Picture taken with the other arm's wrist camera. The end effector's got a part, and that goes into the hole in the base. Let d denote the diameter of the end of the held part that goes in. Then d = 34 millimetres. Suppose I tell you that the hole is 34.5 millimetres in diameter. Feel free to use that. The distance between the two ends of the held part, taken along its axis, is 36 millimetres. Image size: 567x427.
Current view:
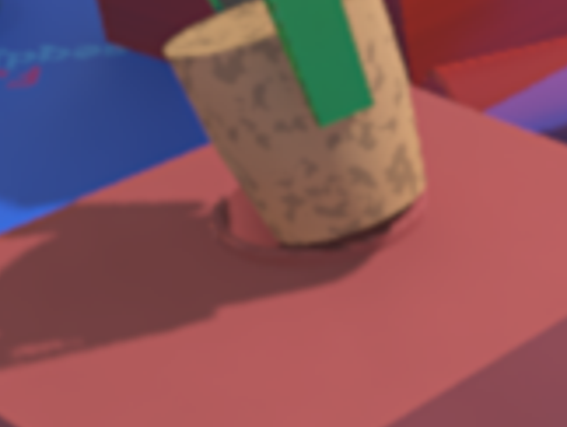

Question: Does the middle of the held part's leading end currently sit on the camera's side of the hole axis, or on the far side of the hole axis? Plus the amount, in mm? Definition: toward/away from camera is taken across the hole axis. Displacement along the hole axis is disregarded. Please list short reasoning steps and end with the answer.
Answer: Leading end at (350, 206), hole at (319, 201)
Gap along the axis ≈ 4.0 mm
Pushed straight in, it lands at (353, 226)
Its miss has a component of 30.1 px towards the camera
Scale that way ≈ 2.62 px/mm
Offset = 30.1 / 2.62 = 11.5 mm
Answer: 11.5 mm to the camera's side
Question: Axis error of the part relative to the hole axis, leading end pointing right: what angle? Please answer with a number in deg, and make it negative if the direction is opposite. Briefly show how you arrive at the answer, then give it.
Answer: Leading end at (350, 206)
10 mm back along its center line: (329, 155)
If it were straight, that would be at (342, 155)
The difference has a component of 12.9 px left
At about 5.98 px/mm, that's 12.9 / 5.98 = 2.2 mm
Its rear end leans asin(2.2 / 10) = 13° that way, so its leading end points right
Answer: +13
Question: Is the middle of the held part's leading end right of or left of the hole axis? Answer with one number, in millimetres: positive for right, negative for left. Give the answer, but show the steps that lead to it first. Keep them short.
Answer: Leading end at (350, 206), hole at (319, 201)
Gap along the axis ≈ 4.0 mm
Pushed straight in, it lands at (353, 226)
Its miss has a component of 29.7 px right
Scale that way ≈ 5.76 px/mm
Offset = 29.7 / 5.76 = 5.2 mm
Answer: +5.2
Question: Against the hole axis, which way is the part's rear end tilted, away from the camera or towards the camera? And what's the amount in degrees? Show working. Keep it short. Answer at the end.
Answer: If it were straight, the part would be seen about 62° from end-on
It's seen about 73° from end-on
Its rear end leans 73 - 62 = 11° away from the camera, so its leading end points towards the camera
Answer: 11° away
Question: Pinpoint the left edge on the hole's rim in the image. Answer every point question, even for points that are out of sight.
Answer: (221, 214)
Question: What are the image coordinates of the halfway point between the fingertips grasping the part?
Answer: (312, 97)
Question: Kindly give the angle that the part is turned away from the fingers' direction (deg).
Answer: 0
